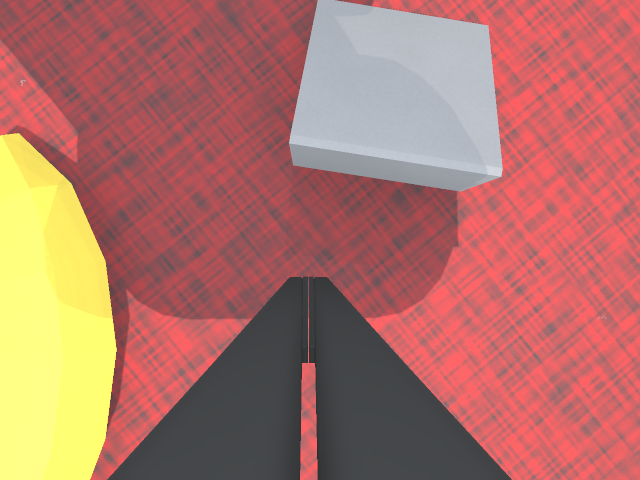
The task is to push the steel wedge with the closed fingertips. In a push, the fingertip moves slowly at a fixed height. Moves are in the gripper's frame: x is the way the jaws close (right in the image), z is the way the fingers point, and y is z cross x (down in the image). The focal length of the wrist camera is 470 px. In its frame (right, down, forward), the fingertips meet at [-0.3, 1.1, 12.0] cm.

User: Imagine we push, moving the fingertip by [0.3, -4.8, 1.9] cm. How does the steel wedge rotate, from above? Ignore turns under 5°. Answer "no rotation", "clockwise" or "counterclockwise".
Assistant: clockwise

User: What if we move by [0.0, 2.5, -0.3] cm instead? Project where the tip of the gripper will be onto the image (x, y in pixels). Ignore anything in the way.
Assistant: [308, 373]

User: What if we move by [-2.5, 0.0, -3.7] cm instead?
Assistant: [166, 375]

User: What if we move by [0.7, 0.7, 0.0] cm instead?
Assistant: [334, 308]
